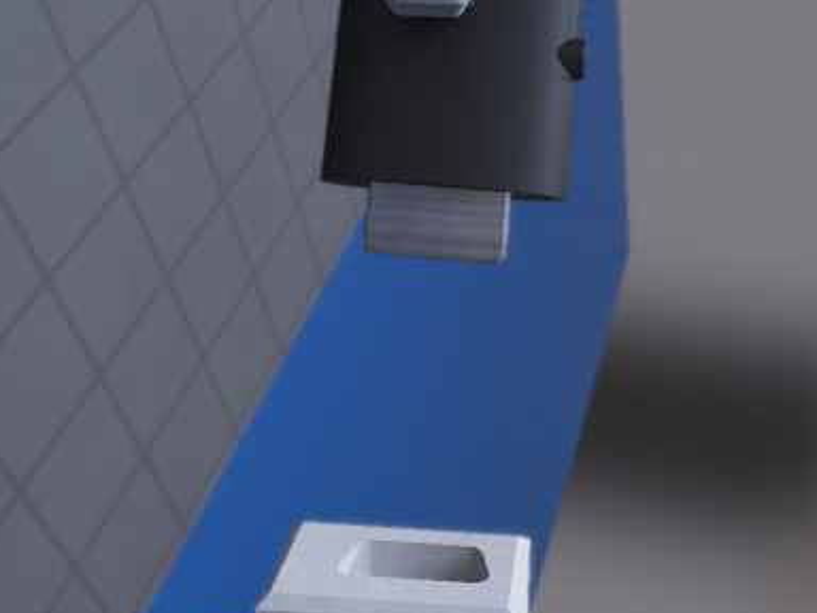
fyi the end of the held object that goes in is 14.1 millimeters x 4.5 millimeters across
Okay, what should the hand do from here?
Tilt the held object's back end 5.6 deg left and 24.6 deg toward the camera, pivoting on its leading end. Shift the held object 2.0 mm left and 1.8 mm toward the camera. Then slide it straight in.

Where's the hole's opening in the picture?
(416, 560)

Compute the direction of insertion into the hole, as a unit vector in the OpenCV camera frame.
[-0.03, 0.96, 0.29]

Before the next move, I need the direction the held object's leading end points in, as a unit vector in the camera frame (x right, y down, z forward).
[-0.08, 0.99, -0.14]

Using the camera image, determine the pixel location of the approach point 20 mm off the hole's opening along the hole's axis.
(415, 390)

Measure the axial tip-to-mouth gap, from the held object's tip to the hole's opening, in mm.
33.5

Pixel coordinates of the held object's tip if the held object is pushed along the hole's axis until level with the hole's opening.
(435, 549)

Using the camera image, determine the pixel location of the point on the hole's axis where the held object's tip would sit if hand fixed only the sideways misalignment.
(415, 264)

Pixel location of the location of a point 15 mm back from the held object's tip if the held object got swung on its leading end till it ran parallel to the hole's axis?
(435, 109)

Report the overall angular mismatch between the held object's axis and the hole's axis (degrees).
25.2
